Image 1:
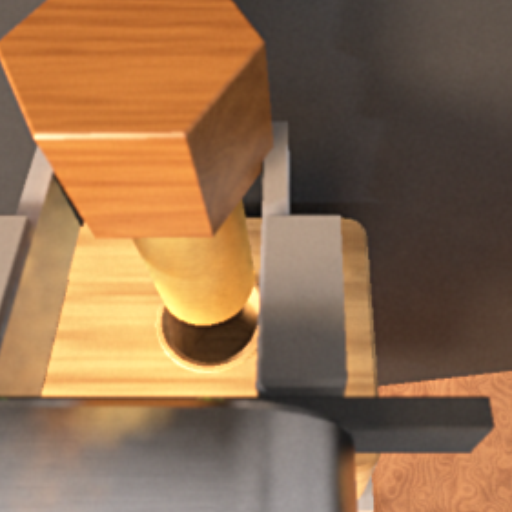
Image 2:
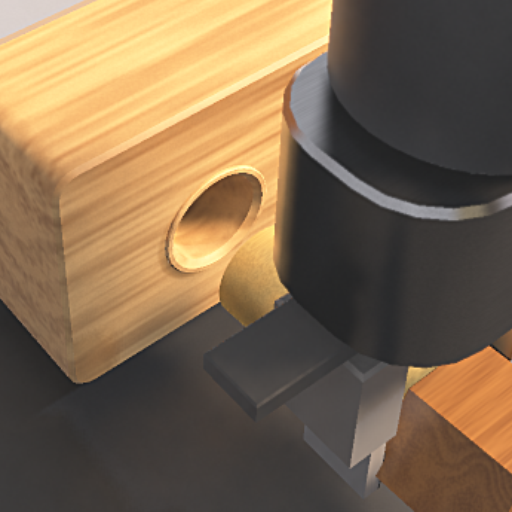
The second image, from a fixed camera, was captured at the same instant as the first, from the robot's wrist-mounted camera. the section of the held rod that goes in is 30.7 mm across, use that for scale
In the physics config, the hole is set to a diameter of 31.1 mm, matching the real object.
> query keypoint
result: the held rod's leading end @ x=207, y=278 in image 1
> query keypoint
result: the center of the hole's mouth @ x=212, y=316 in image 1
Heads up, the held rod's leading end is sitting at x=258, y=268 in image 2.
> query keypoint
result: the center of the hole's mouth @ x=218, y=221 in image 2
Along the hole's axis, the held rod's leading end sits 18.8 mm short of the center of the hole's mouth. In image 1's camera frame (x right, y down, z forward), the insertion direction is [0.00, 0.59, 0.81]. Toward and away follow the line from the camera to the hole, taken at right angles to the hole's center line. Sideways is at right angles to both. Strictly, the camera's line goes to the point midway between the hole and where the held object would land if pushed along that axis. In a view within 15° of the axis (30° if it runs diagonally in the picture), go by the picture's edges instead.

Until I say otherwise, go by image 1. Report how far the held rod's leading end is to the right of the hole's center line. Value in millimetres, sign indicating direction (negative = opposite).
1.5

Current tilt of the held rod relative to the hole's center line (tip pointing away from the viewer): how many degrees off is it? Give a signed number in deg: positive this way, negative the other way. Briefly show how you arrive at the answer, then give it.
If it were straight, the held rod would be seen about 28° from end-on
It's seen about 26° from end-on
Its back end leans 28 - 26 = 2° toward the viewer, so its tip points away from the viewer
=> 2

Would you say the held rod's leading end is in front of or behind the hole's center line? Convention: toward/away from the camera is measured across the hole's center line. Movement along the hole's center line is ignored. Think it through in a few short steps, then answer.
Image 1: tip at x=207, y=278, hole at x=212, y=316
Image 2: tip at x=258, y=268, hole at x=218, y=221
Let g be the gap along the axis, d the offset away from image 1's camera, and s the offset to the right in image 1
s ≈ 1.5 mm
In image 1 it looks 11.8 mm out along the axis: 0.42 g + 0.91 d - 0.01 s = 11.8
In image 2 it looks 18.0 mm out along the axis: 0.85 g + 0.51 d - 0.12 s = 18.0
Solving: g = 18.8 mm, d = 4.3 mm
=> behind
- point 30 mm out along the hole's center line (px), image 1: x=201, y=275
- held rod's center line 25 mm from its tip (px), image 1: x=195, y=242
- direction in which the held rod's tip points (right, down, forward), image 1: [0.02, 0.55, 0.83]
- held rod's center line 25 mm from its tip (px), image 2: x=318, y=318
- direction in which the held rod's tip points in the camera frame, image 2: [-0.60, -0.48, 0.64]
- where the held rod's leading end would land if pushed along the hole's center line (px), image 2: x=217, y=231
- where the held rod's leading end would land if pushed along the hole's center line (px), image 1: x=214, y=303

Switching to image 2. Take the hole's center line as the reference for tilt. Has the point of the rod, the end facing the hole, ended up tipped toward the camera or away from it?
Away from it

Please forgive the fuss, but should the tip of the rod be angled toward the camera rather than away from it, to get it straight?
Yes

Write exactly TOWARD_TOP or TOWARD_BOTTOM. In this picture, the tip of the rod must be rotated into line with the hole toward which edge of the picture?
TOWARD_TOP

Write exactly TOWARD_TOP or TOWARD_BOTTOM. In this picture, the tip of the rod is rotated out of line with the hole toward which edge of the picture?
TOWARD_BOTTOM

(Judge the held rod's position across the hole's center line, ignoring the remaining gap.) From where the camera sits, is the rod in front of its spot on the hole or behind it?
behind
